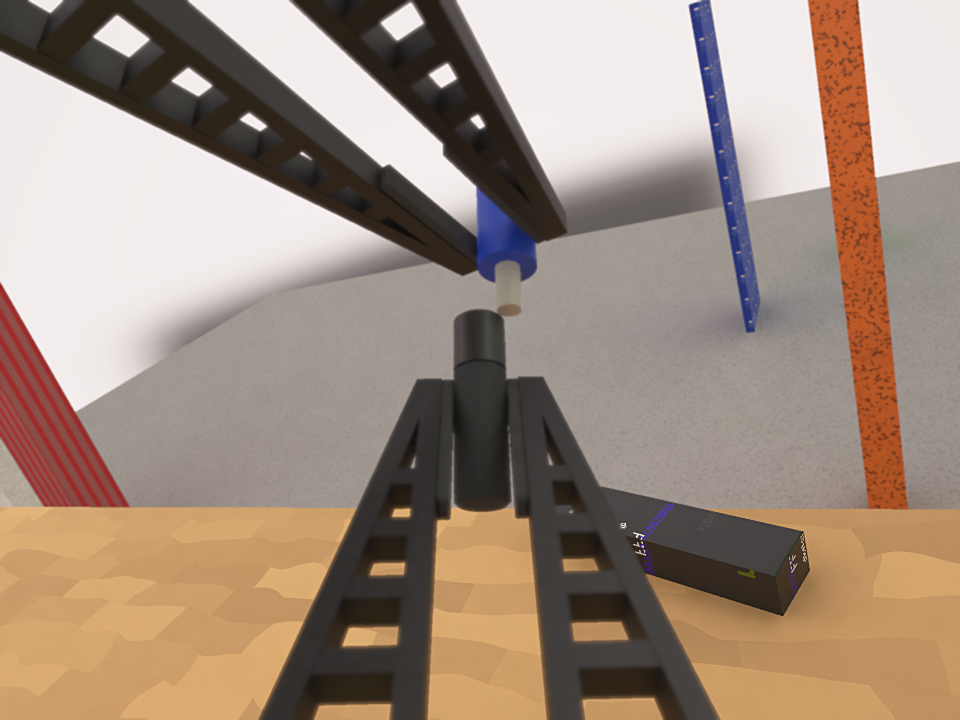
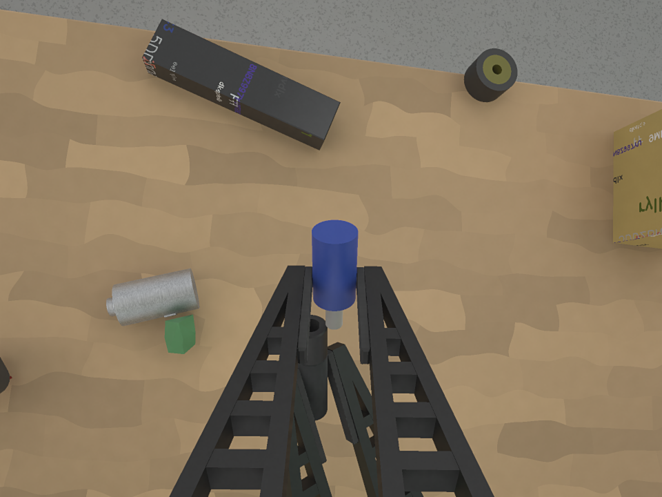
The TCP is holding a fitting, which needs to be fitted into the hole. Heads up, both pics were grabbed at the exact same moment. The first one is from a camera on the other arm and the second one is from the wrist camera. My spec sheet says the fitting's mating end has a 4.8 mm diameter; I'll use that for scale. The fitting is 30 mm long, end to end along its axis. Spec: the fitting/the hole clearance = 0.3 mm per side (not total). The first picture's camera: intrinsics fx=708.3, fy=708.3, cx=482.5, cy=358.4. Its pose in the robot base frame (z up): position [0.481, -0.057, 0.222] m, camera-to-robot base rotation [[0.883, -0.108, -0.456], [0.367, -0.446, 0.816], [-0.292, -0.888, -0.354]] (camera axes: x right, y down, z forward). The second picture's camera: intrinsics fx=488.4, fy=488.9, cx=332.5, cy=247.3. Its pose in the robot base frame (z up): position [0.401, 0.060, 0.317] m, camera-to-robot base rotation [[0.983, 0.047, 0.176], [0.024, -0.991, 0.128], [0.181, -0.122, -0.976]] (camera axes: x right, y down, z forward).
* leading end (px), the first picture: x=509, y=310
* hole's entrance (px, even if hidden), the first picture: x=478, y=321
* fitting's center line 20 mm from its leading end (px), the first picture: x=505, y=223
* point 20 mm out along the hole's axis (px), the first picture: x=477, y=235
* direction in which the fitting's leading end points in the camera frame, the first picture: [0.02, 0.89, -0.45]
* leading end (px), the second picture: x=334, y=324
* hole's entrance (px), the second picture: x=310, y=325
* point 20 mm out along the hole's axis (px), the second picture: x=308, y=266
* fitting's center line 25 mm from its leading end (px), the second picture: x=334, y=248
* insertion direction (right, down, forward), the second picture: [-0.01, 0.84, 0.55]
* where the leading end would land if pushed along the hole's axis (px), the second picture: x=334, y=324
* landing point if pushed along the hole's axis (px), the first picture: x=509, y=311
